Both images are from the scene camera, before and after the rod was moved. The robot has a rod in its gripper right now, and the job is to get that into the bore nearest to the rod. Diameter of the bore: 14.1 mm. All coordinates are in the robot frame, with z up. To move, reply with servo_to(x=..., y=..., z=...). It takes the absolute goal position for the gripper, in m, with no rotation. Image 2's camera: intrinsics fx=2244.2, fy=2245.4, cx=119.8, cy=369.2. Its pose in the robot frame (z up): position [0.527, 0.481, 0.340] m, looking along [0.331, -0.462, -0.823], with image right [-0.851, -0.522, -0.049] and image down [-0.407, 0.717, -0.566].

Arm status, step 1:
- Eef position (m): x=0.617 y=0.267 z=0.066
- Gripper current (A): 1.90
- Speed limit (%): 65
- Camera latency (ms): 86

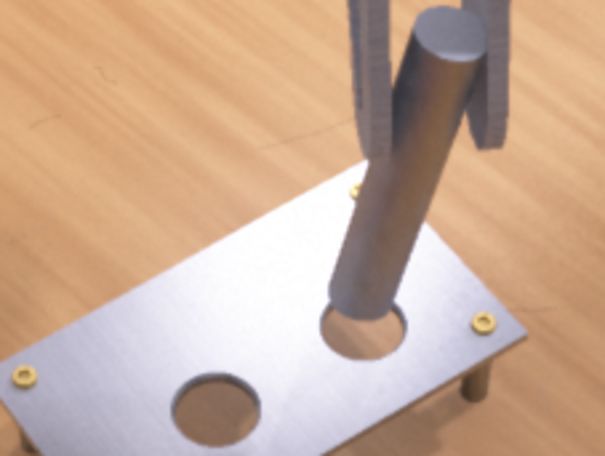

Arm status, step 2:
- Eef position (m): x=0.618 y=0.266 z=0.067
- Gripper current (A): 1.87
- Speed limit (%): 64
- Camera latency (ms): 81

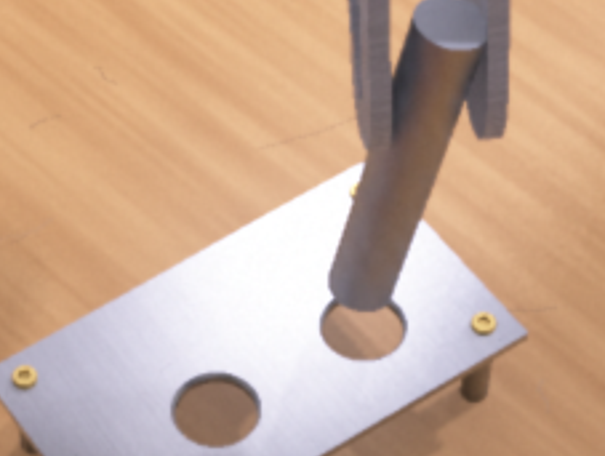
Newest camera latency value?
81 ms
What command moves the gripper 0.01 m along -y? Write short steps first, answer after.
Now at x=0.618 y=0.266 z=0.067
Move by x=0.000 y=-0.010 z=0.000
x: 0.618 + 0.000 = 0.618
y: 0.266 - 0.010 = 0.256
z: 0.067 + 0.000 = 0.067
Answer: servo_to(x=0.618, y=0.256, z=0.067)
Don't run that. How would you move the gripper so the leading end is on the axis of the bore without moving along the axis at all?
servo_to(x=0.617, y=0.267, z=0.067)
